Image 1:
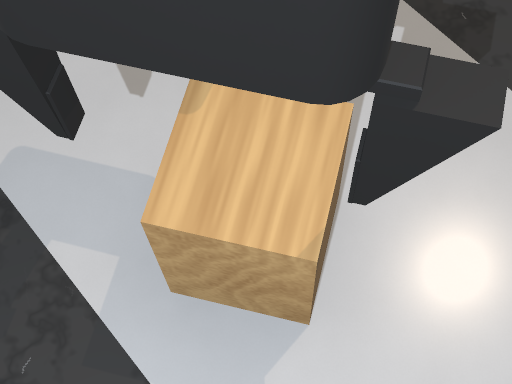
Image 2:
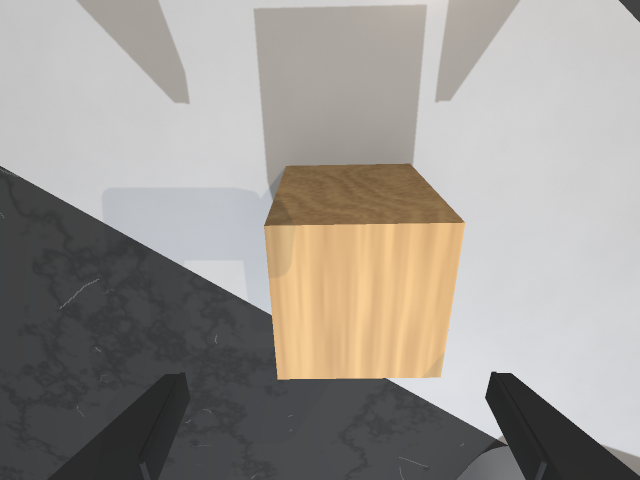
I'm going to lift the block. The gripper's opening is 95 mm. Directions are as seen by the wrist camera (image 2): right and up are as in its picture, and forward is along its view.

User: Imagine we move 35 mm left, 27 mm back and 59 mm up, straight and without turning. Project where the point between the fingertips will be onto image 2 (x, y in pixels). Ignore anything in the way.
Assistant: (197, 186)

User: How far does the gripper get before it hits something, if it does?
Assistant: All the way
